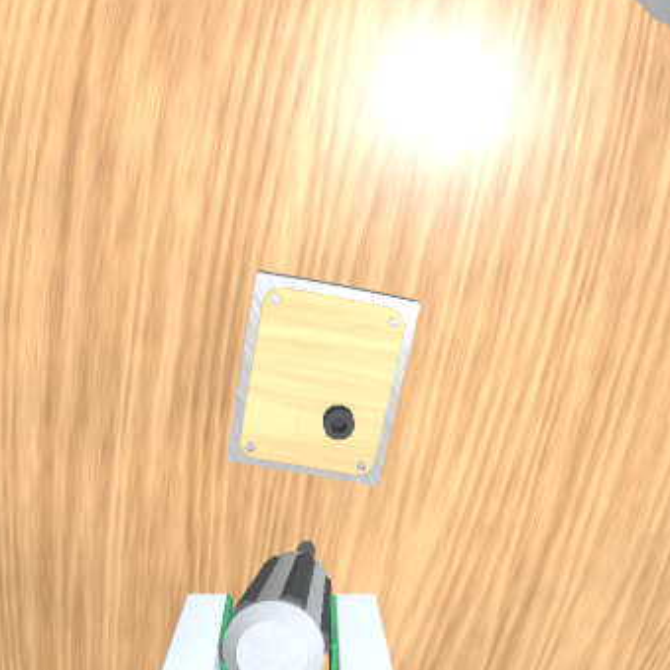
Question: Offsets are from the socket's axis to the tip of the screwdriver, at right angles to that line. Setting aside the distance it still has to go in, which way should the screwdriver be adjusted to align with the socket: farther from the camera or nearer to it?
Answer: Nearer

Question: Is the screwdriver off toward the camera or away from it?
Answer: away

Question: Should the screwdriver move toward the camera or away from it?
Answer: toward

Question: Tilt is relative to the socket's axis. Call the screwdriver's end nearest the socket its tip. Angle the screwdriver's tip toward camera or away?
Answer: toward

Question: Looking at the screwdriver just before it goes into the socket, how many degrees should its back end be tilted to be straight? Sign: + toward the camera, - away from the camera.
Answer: -19°

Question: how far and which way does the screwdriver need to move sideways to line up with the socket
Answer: 17 mm right

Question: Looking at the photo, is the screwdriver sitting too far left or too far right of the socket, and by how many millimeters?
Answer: Too far left, 17 mm
